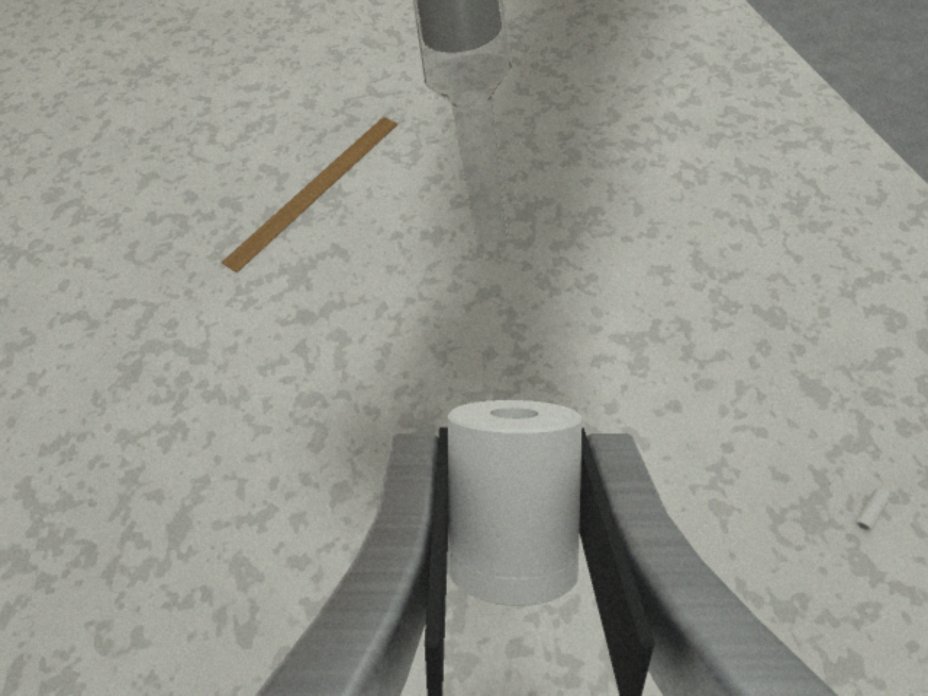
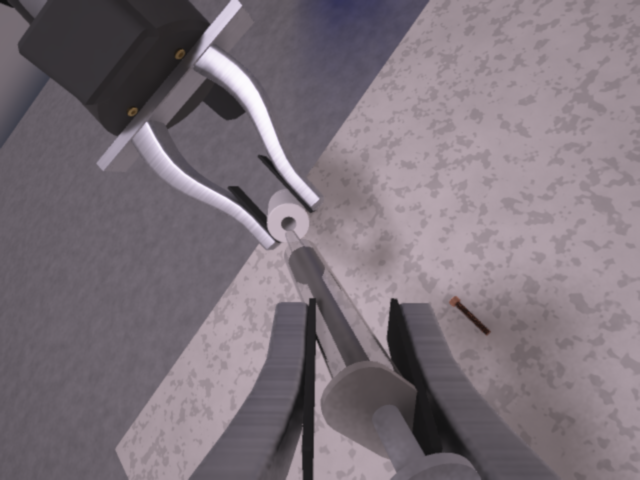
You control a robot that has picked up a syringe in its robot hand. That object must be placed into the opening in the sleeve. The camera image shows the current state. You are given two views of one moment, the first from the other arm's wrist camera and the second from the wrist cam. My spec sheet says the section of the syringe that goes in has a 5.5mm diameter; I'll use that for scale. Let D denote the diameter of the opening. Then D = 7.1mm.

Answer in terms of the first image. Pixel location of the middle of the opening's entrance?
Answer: [514, 413]
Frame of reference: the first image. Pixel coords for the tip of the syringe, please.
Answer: [491, 241]
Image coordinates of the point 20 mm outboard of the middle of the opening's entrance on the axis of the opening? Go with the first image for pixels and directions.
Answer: [515, 274]
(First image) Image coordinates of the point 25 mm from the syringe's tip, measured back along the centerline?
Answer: [464, 51]
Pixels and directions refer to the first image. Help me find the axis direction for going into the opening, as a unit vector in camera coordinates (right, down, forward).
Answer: [0.00, 0.99, 0.11]
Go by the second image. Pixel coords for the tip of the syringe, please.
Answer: [290, 234]
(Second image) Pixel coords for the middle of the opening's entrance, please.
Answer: [288, 223]
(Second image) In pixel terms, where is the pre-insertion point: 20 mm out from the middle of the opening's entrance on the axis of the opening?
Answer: [290, 241]
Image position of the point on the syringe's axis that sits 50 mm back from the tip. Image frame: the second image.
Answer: [321, 293]
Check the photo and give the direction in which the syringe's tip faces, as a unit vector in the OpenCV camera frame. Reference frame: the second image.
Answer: [-0.24, -0.33, 0.92]
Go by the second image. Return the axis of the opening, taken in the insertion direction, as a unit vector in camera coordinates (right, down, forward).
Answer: [-0.10, -0.40, 0.91]
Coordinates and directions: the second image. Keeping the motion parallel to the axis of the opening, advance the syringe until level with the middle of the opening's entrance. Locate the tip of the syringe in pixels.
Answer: [288, 213]
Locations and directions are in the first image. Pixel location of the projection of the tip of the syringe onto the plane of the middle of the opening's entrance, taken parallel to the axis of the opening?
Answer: [490, 418]
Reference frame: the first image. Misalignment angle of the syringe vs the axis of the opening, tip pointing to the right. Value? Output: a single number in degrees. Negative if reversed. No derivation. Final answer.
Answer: 9
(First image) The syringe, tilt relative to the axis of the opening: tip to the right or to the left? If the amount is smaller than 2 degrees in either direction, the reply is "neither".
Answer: right
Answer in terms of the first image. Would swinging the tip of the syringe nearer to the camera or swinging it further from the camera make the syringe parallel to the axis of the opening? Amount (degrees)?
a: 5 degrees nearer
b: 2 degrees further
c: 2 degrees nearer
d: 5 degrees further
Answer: b
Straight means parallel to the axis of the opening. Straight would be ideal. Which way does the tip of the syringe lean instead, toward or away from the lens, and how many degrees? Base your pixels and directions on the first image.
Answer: Toward the lens, 2°
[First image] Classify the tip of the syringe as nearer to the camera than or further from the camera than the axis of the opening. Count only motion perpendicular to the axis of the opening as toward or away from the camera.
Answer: nearer
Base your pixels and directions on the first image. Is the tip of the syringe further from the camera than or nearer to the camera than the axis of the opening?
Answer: nearer
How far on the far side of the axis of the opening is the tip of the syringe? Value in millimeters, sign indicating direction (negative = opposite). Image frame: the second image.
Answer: -4.8
